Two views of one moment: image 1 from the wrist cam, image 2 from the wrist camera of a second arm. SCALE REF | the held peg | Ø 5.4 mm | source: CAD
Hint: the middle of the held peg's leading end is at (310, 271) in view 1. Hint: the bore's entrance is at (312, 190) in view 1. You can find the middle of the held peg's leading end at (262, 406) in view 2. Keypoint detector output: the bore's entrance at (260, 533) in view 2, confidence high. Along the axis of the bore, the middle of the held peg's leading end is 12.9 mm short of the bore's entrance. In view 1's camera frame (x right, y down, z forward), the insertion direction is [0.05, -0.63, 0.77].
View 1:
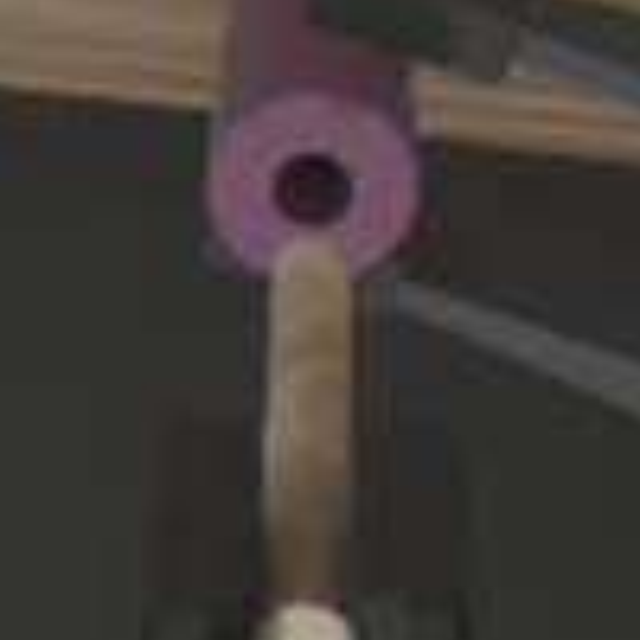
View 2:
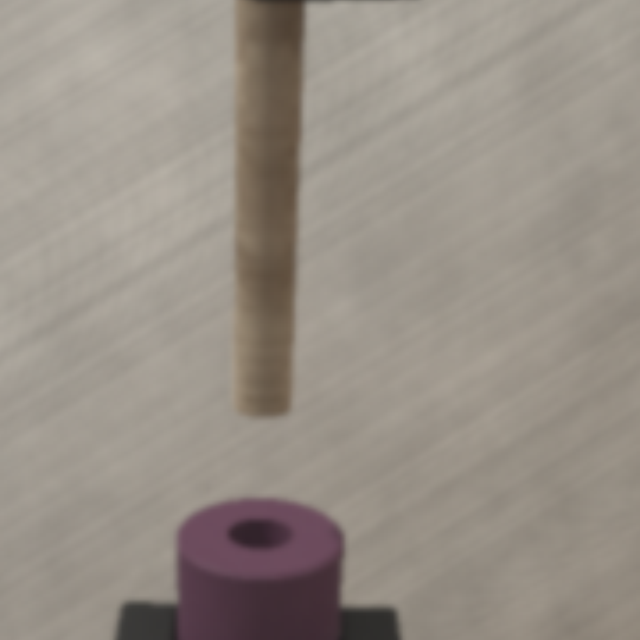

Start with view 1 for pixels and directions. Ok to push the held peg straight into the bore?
Yes. It's lined up and straight, so guide it straight in.
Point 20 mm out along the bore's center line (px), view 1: (309, 321)
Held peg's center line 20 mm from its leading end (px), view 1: (307, 420)
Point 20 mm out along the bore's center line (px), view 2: (264, 328)
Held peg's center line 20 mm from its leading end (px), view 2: (267, 168)
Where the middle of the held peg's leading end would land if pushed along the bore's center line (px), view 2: (260, 533)
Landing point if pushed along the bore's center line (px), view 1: (312, 190)
